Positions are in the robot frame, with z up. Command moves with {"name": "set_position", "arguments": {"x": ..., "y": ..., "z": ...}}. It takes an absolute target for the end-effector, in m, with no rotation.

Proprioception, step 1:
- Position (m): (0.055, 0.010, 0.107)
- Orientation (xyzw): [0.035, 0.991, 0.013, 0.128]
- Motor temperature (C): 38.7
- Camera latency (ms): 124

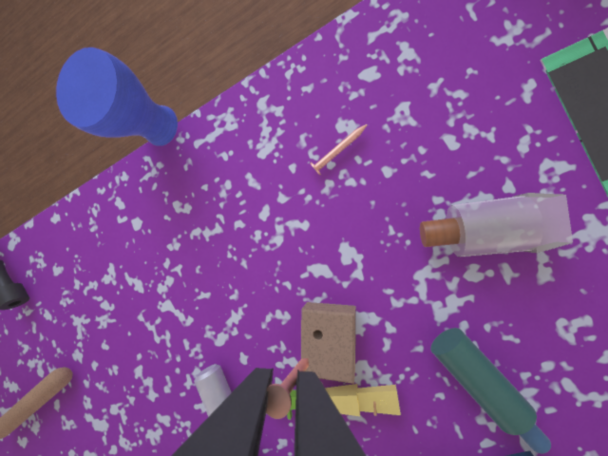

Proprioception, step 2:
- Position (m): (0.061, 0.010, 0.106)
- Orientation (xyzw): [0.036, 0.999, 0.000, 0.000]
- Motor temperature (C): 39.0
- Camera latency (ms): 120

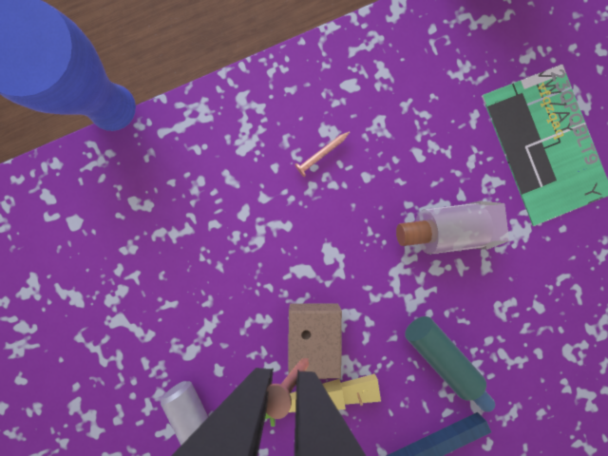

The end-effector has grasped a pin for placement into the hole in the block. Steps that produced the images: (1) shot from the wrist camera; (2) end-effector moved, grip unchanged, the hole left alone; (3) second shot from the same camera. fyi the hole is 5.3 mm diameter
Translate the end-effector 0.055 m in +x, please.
{"name": "set_position", "arguments": {"x": 0.116, "y": 0.010, "z": 0.106}}
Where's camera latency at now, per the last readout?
120 ms
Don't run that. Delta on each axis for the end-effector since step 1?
(0.006, 0.000, -0.001)
